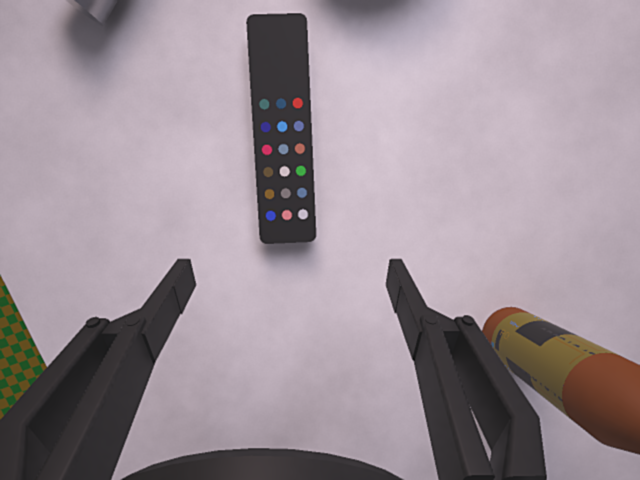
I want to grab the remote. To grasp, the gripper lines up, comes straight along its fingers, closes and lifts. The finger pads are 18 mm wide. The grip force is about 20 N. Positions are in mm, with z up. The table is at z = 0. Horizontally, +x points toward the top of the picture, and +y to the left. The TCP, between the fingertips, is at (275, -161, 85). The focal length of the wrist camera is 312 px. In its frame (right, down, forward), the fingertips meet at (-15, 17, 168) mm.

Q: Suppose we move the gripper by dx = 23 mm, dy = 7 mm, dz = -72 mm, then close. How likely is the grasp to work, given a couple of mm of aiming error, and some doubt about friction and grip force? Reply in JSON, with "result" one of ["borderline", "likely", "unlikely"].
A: {"result": "likely"}

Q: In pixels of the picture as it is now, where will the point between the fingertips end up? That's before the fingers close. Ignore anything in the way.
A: (287, 223)

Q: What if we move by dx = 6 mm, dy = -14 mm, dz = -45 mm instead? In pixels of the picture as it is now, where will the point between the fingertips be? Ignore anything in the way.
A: (315, 250)

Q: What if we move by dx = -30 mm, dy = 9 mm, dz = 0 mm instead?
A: (274, 326)
